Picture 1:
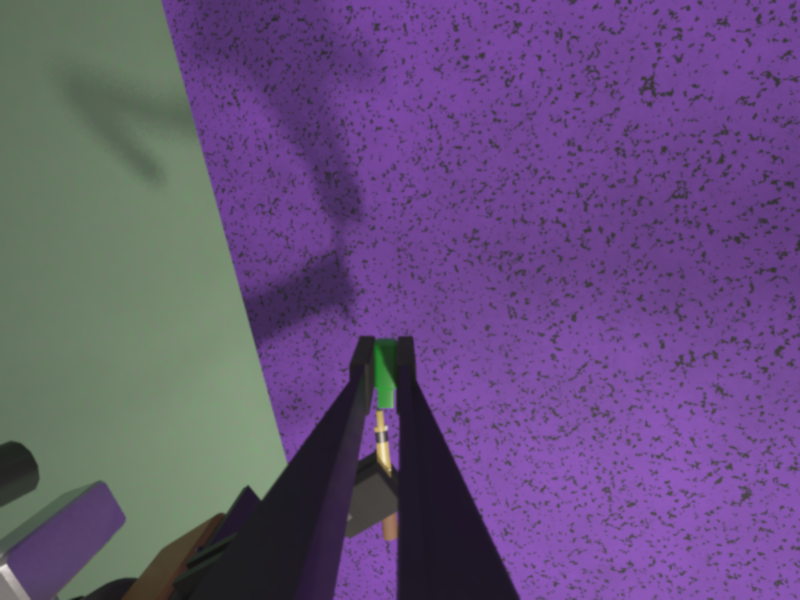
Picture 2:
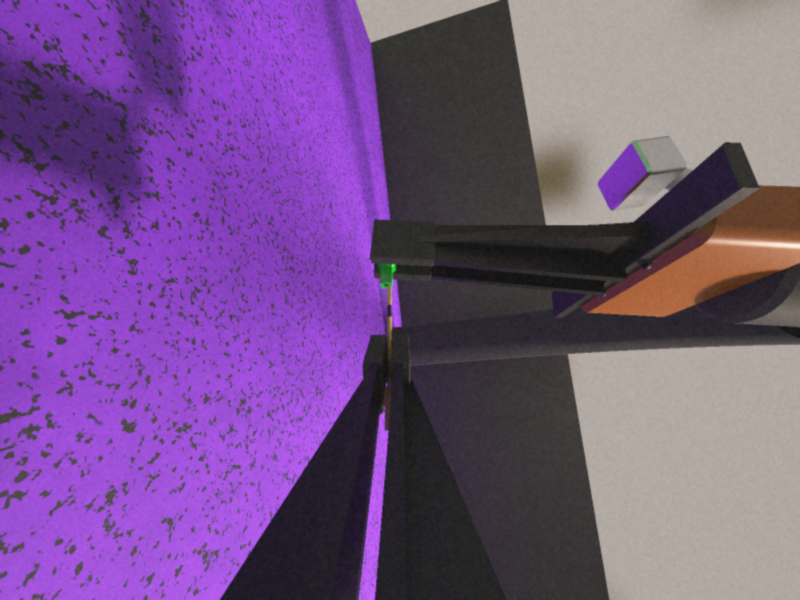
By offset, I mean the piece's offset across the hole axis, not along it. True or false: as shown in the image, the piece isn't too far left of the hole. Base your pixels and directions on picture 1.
False

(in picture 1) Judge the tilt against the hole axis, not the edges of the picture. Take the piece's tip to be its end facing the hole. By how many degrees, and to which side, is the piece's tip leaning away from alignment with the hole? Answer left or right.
4 degrees, left

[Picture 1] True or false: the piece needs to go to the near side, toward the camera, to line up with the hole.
False
